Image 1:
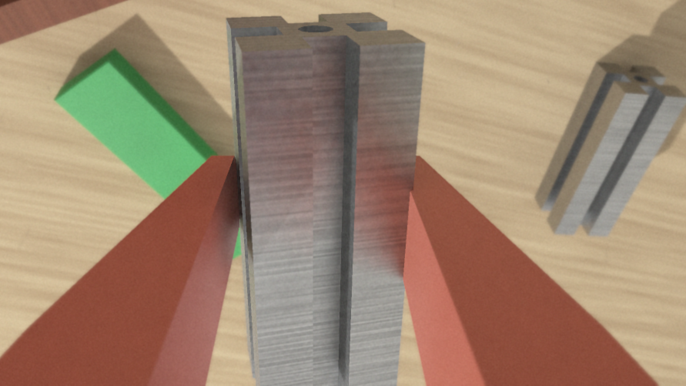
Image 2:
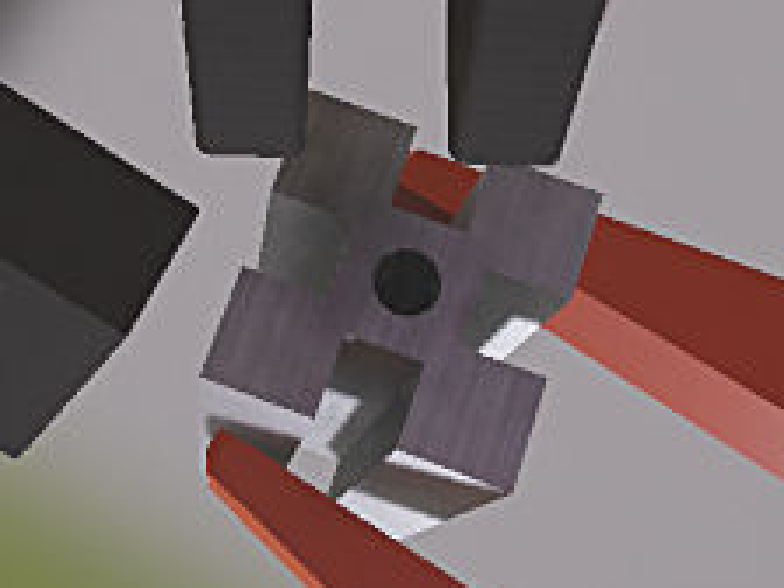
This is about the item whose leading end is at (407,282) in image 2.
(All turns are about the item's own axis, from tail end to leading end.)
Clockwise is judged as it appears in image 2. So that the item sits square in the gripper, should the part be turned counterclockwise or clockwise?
Clockwise

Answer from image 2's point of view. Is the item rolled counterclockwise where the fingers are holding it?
Yes

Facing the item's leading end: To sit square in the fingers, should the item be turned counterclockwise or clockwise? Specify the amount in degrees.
12.6° clockwise
